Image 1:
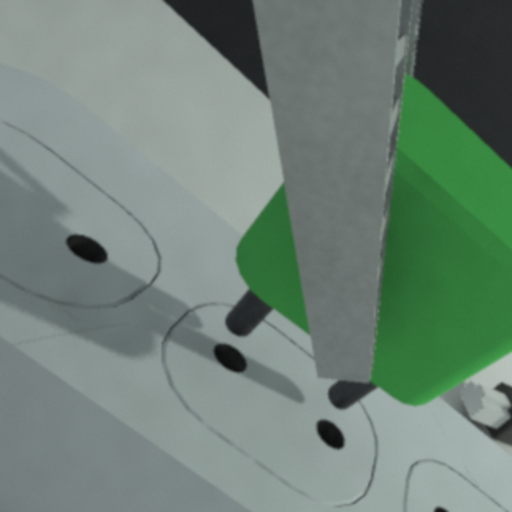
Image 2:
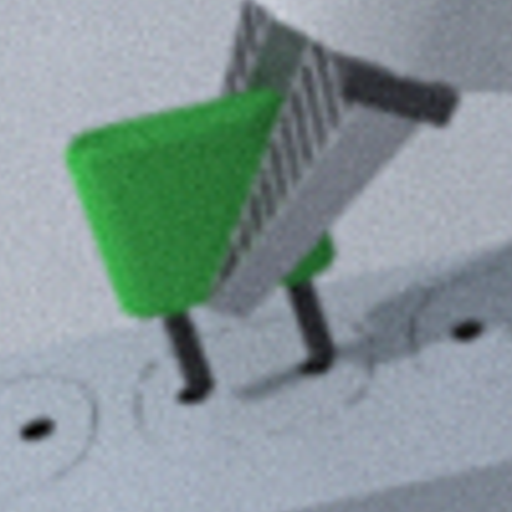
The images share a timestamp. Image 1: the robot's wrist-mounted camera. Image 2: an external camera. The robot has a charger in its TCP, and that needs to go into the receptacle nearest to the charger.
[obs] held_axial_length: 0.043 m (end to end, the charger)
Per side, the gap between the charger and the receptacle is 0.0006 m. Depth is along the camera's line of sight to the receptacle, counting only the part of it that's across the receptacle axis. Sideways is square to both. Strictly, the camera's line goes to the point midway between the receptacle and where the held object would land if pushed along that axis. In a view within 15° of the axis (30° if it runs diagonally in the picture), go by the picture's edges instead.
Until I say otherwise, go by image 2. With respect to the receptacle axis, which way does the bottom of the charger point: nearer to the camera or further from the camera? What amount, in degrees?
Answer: Nearer, 18°
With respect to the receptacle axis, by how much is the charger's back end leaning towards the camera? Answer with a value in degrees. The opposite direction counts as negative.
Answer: -18
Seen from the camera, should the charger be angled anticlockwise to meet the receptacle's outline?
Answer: No
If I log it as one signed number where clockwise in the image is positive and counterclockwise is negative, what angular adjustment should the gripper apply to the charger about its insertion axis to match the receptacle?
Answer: 3°
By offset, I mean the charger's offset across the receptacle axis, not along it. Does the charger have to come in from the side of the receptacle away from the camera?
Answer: No
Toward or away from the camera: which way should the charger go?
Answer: Away from the camera
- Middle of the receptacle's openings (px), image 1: [281, 396]
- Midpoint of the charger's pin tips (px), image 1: [289, 362]
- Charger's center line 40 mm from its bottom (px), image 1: [469, 201]
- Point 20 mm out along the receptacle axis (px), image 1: [366, 308]
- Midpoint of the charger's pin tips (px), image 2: [264, 375]
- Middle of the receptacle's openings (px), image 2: [255, 379]
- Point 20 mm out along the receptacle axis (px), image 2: [215, 282]
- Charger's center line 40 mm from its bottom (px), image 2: [179, 137]
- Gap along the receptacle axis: 3.2 mm
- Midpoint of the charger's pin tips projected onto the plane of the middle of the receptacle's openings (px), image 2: [270, 390]
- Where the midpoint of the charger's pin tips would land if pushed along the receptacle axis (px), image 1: [277, 375]
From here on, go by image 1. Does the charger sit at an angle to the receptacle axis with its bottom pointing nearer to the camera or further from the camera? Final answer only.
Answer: Further
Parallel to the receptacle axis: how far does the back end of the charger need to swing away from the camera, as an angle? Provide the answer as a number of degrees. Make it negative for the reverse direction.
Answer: 18
